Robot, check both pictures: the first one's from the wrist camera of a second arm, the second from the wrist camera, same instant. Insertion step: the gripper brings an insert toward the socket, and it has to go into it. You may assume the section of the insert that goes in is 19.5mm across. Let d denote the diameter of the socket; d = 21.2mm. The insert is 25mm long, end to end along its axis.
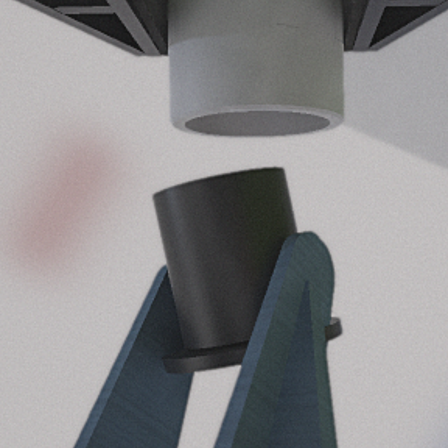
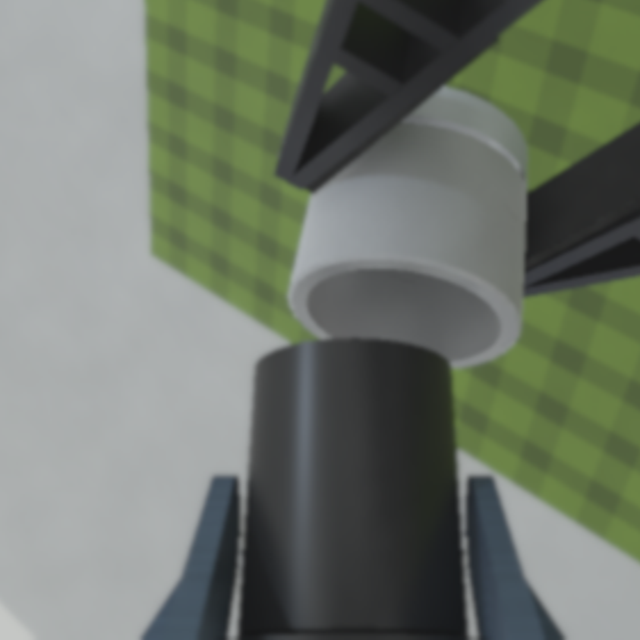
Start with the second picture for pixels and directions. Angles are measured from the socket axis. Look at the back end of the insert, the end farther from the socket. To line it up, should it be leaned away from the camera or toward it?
Toward it

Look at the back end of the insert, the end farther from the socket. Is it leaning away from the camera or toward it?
Away

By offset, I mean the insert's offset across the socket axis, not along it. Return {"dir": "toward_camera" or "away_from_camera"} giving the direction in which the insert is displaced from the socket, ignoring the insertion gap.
{"dir": "toward_camera"}

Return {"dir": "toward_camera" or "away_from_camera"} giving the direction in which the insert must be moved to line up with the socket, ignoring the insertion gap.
{"dir": "away_from_camera"}

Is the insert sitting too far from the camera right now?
No

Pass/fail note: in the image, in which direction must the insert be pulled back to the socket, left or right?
Right

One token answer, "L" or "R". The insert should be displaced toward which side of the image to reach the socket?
R

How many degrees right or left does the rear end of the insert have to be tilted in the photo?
9° left.

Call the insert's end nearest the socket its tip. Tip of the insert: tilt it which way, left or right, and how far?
9° to the right
